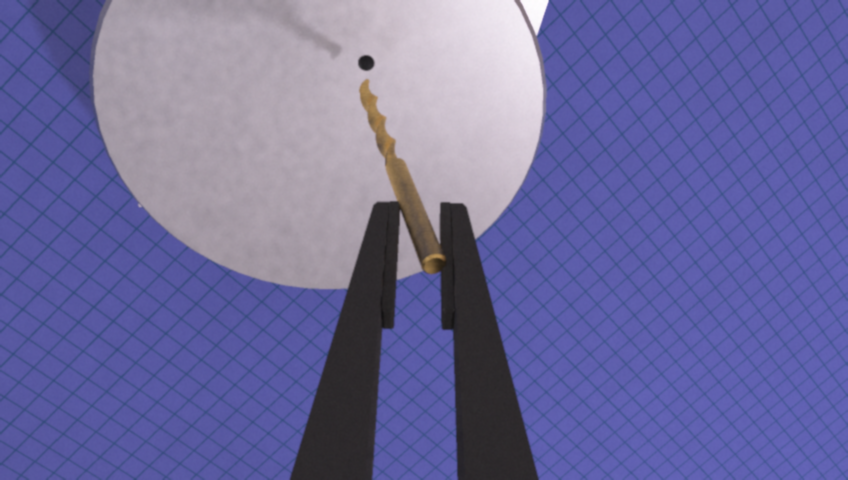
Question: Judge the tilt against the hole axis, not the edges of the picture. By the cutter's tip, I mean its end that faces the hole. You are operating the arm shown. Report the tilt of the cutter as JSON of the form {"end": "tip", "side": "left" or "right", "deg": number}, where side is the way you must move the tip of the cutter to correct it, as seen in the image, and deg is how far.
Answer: {"end": "tip", "side": "right", "deg": 8}
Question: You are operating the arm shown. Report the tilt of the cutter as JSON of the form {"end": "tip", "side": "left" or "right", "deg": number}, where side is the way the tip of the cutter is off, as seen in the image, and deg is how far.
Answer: {"end": "tip", "side": "left", "deg": 8}
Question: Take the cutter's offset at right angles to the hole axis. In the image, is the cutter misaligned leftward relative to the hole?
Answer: Yes
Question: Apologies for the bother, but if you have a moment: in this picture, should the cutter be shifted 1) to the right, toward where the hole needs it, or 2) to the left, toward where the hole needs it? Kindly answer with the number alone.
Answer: 1
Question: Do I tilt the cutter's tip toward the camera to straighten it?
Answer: Yes.
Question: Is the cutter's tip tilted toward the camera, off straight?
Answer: No.
